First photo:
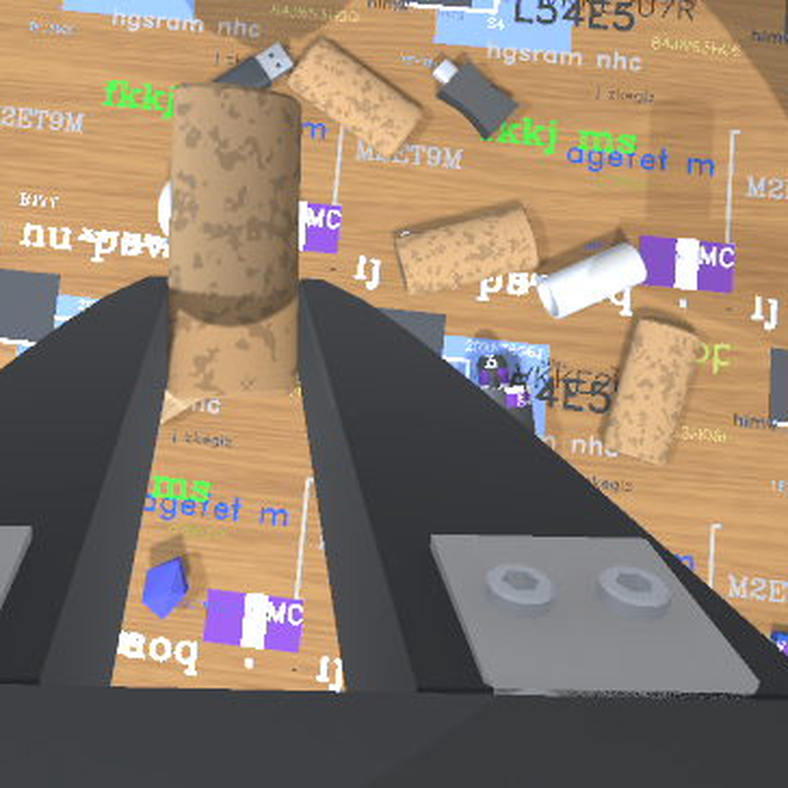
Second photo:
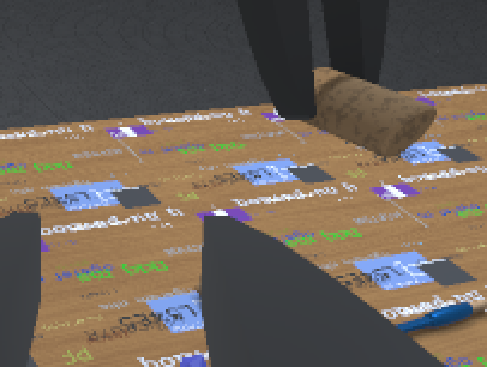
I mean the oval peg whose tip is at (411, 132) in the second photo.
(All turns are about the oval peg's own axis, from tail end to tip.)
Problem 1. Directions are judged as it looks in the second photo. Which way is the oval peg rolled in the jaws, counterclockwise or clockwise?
counterclockwise
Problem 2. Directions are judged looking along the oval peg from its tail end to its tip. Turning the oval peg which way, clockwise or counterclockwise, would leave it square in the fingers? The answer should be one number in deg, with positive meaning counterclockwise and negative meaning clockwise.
+28
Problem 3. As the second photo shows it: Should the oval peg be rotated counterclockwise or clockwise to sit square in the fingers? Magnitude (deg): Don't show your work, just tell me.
clockwise, 28 degrees
